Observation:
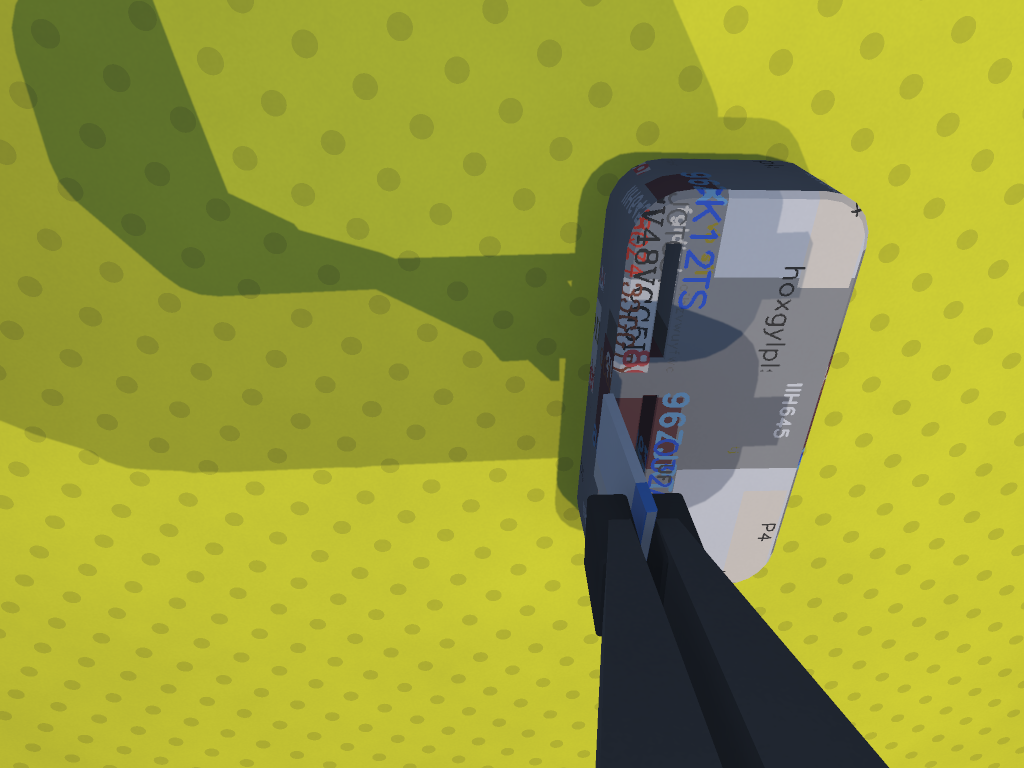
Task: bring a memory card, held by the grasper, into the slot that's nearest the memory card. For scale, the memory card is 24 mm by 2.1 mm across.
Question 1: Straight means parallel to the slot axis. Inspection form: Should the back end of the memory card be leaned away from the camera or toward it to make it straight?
The back end should be leaned 9° toward the camera.
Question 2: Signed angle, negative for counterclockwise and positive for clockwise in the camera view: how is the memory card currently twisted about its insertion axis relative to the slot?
-2°
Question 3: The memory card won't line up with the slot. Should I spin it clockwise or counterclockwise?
Spin it 2° clockwise.
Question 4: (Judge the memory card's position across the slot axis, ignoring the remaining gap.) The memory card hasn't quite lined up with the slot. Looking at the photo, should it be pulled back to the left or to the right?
It should be pulled back to the right.
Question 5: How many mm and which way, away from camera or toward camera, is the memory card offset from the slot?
8.2 mm toward the camera.
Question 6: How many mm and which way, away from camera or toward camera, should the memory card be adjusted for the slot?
8.2 mm away from the camera.
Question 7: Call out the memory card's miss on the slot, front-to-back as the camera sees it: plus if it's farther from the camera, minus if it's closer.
-8.2 mm
